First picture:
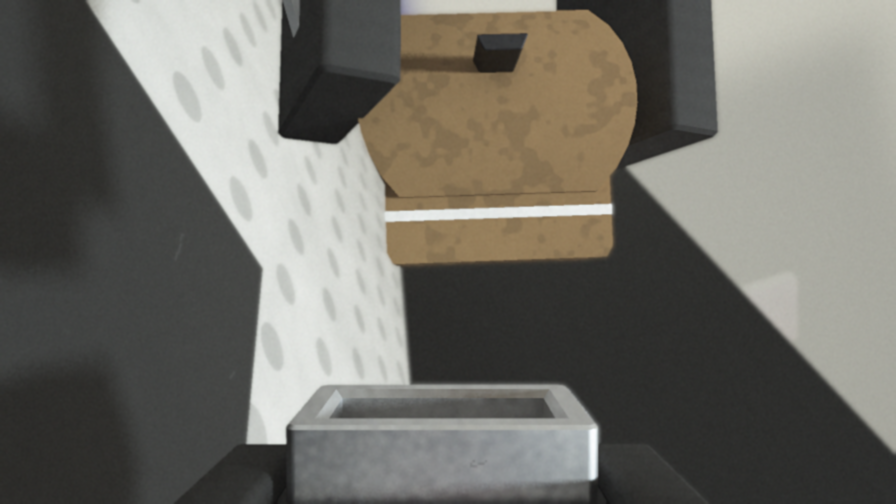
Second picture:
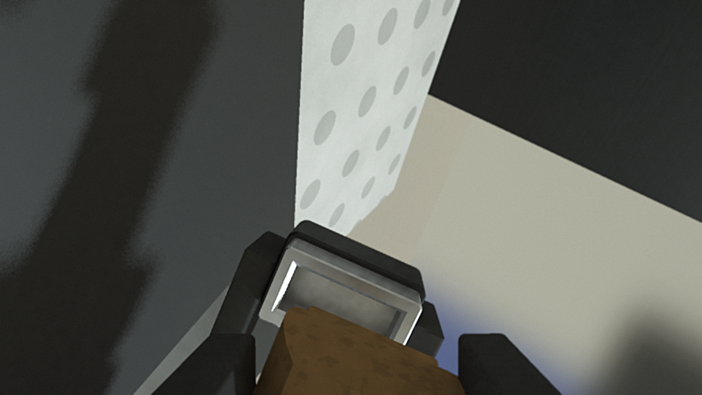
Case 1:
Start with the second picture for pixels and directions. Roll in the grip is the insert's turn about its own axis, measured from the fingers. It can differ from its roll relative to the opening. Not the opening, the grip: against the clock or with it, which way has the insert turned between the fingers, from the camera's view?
with
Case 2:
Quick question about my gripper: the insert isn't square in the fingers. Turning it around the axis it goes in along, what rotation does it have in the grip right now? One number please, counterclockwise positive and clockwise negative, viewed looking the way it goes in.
-23.0°
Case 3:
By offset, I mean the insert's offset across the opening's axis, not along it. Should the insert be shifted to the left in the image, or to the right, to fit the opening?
It should be shifted to the left.
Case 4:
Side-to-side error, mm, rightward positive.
7 mm
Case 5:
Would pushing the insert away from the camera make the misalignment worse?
Yes
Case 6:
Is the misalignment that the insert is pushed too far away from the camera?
Yes
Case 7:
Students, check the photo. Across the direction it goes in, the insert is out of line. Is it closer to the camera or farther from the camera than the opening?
Farther
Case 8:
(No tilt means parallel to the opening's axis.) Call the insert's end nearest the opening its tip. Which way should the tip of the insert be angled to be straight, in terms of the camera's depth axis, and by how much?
Toward the camera, 4.7°
